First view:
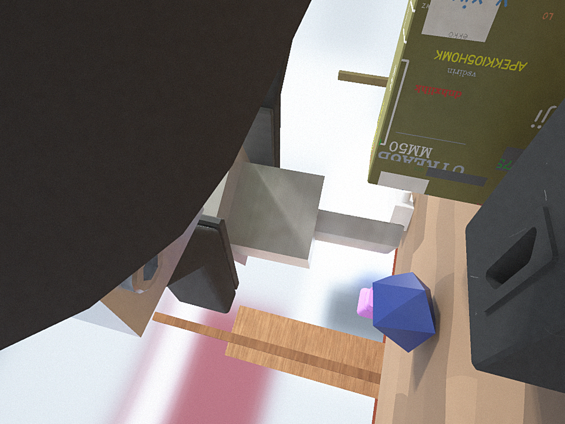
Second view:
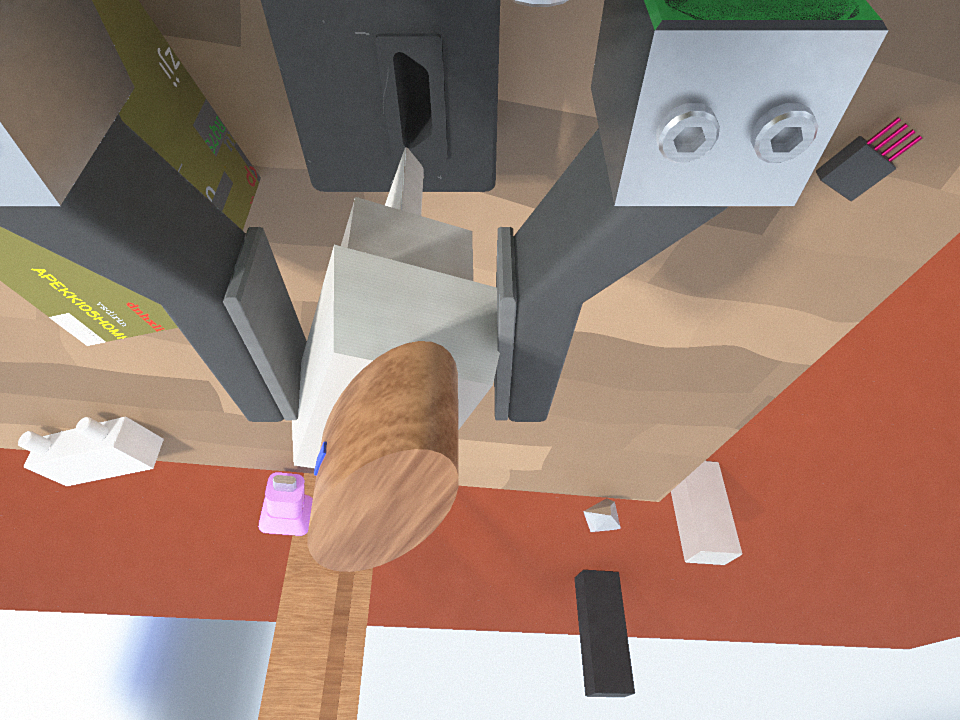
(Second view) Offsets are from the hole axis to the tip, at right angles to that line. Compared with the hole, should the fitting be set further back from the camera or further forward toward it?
Further forward
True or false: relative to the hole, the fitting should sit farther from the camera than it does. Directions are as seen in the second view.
False
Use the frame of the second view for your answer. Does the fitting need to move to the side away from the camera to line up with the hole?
No
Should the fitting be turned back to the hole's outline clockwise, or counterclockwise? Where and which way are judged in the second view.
counterclockwise
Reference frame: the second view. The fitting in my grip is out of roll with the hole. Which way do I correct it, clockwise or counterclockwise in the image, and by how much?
Counterclockwise, by 22°.
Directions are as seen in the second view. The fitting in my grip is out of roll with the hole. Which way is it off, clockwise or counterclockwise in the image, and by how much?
Clockwise, by 22°.
